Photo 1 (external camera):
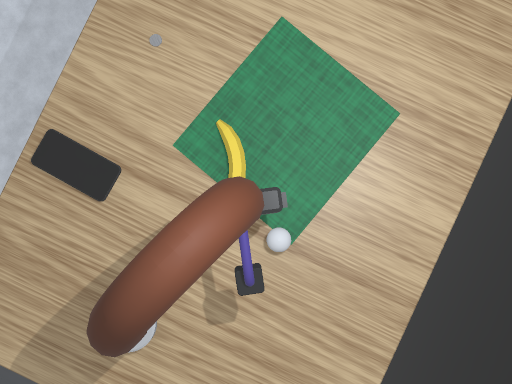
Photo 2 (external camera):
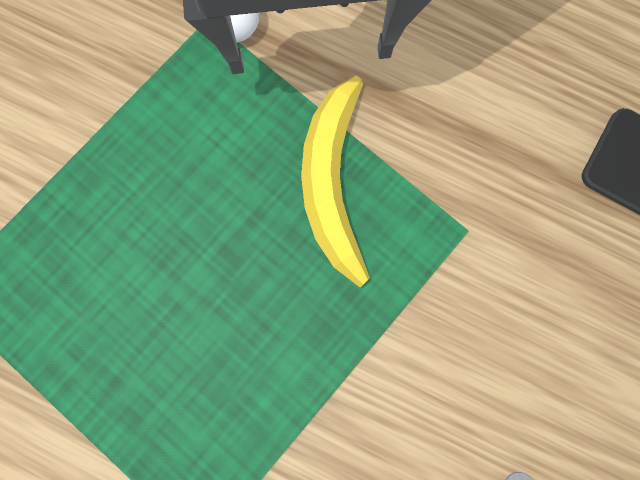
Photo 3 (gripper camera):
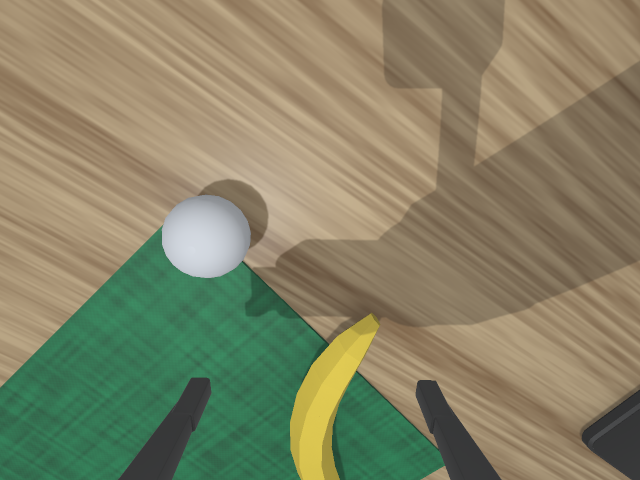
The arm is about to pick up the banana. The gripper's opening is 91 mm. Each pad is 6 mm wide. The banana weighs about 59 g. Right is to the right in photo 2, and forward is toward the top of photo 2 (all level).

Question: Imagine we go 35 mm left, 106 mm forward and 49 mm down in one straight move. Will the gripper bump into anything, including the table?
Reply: Yes.
